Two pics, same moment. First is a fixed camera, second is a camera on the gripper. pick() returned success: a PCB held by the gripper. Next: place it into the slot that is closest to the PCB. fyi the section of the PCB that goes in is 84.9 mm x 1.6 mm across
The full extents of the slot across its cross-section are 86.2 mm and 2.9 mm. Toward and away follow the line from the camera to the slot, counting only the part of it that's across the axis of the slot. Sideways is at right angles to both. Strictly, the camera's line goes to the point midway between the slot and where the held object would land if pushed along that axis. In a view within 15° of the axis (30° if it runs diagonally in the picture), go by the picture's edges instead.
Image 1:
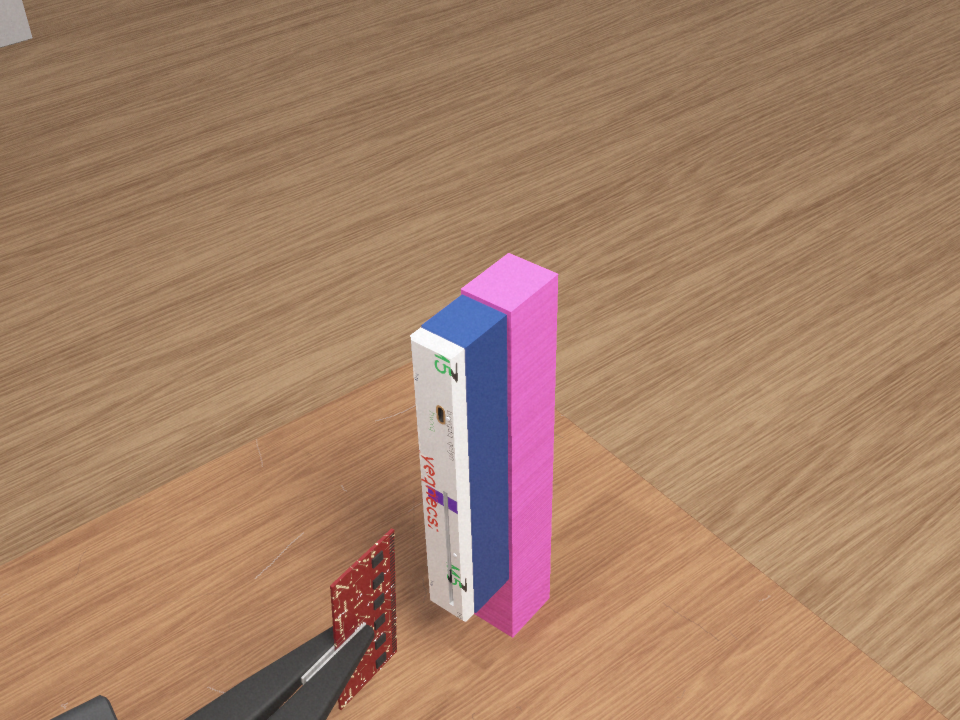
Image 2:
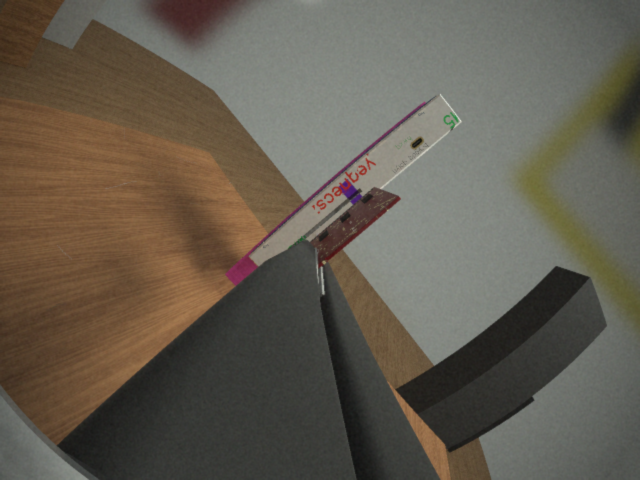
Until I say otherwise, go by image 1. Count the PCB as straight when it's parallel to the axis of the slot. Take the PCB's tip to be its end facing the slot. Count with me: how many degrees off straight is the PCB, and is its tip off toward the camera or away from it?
5.9 degrees, away from the camera.
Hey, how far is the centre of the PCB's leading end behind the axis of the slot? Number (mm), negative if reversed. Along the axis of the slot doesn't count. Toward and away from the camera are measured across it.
-6.3
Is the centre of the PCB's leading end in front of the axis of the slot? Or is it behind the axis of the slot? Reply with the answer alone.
In front
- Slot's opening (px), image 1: (448, 551)
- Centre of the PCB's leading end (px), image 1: (394, 592)
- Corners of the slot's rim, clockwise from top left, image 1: (443, 491), (447, 494), (453, 605), (449, 602)
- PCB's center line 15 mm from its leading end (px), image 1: (375, 611)
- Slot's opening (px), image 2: (313, 229)
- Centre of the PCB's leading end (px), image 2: (315, 238)
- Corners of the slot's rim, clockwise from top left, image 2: (269, 264), (358, 188), (361, 192), (272, 267)
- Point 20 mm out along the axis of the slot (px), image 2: (309, 237)
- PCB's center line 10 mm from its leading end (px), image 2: (315, 243)
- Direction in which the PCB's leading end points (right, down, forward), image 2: [-0.02, -0.25, 0.97]
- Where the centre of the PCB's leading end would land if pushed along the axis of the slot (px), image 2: (321, 223)
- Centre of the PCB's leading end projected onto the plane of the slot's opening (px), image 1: (448, 541)
